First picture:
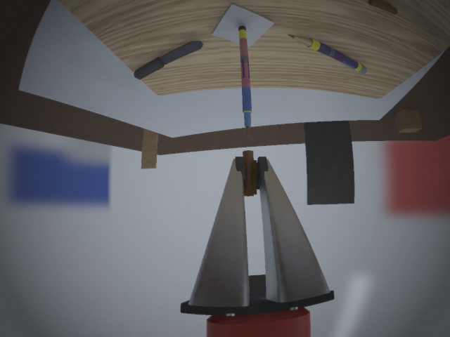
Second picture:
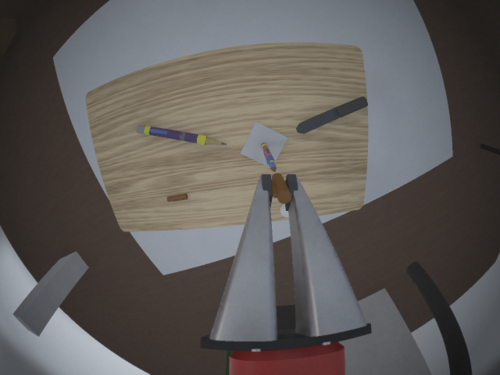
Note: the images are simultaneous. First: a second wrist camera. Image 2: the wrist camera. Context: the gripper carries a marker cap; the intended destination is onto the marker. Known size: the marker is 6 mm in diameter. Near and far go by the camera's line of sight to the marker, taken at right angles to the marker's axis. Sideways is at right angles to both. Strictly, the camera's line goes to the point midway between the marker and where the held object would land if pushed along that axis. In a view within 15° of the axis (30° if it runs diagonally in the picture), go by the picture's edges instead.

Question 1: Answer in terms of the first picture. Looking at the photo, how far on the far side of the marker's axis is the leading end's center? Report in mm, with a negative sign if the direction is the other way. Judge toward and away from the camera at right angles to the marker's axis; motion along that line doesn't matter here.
-2
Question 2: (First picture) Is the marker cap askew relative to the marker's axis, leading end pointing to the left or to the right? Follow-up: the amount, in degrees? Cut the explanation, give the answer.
0°
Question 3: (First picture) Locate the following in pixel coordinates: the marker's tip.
(248, 135)
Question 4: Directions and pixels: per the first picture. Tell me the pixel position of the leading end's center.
(248, 151)
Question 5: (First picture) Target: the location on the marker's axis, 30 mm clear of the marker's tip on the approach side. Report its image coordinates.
(248, 171)
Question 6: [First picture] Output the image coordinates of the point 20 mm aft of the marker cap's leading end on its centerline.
(248, 175)
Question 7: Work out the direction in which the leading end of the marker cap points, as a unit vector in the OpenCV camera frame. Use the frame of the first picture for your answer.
[0.00, -1.00, 0.09]
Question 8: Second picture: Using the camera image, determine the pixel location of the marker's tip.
(274, 170)
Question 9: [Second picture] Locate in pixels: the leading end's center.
(277, 178)
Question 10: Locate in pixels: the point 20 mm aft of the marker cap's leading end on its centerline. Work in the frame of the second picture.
(280, 187)
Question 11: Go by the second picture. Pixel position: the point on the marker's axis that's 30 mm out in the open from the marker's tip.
(279, 183)
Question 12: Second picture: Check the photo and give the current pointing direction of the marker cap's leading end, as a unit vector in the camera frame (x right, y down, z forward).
[0.00, -0.36, 0.93]
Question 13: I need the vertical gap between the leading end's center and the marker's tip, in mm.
14
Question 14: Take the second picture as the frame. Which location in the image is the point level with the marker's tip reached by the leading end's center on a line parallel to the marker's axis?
(275, 172)
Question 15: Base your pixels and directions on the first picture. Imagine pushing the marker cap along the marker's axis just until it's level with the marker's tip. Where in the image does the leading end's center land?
(247, 134)
